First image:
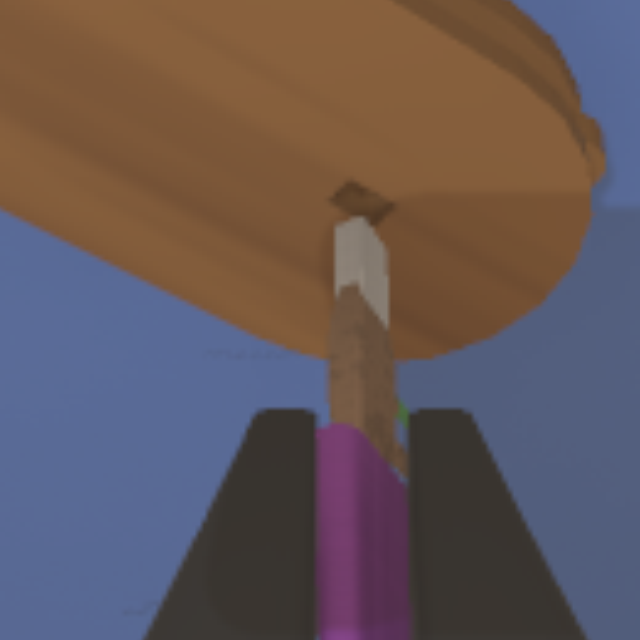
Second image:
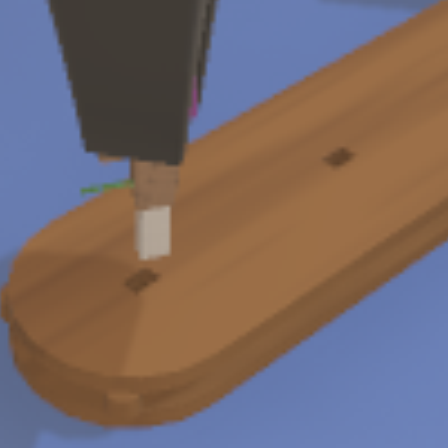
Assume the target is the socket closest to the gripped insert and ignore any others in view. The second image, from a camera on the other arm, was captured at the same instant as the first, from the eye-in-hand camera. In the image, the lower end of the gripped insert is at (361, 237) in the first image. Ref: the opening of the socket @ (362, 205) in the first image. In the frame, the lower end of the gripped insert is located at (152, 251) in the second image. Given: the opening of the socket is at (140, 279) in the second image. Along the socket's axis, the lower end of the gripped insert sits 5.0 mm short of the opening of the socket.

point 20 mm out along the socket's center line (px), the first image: (364, 406)
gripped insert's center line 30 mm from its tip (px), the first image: (364, 573)
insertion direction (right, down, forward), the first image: [0.00, -0.75, 0.66]
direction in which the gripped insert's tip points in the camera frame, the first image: [0.00, -0.75, 0.66]
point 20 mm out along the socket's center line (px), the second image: (143, 159)
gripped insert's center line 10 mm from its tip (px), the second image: (154, 191)
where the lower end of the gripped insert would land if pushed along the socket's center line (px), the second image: (151, 280)
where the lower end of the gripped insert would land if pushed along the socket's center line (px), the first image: (360, 190)

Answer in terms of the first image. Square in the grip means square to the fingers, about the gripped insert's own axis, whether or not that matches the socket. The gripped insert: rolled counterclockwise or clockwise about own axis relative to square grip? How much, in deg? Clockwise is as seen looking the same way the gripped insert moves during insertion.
Hard to tell from this view: probably between 8° counterclockwise and 39° counterclockwise. I'd look again from closer, or from another side.

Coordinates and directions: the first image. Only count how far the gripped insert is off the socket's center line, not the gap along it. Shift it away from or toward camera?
Away

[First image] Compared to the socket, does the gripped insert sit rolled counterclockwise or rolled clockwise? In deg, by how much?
Hard to tell from this view: somewhere between 35° clockwise and 5° clockwise. I'd look again from closer, or from another side.
